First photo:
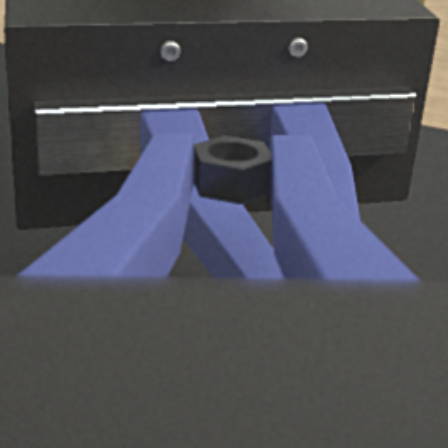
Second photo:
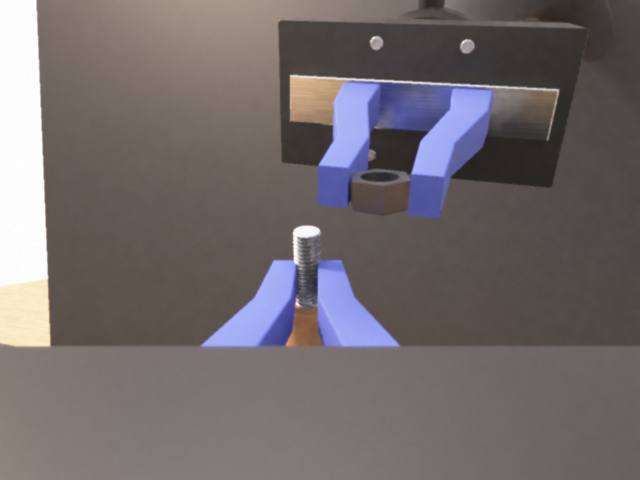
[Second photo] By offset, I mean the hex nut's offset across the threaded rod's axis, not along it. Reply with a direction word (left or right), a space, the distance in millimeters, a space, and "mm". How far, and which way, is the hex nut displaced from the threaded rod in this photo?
right 18 mm

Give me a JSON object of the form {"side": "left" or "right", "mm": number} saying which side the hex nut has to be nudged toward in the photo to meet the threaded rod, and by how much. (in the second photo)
{"side": "left", "mm": 18}

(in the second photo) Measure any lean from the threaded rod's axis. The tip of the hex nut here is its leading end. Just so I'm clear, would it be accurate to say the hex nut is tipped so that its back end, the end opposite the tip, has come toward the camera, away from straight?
No

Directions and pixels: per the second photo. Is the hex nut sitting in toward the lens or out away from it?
in

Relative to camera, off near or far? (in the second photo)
Near
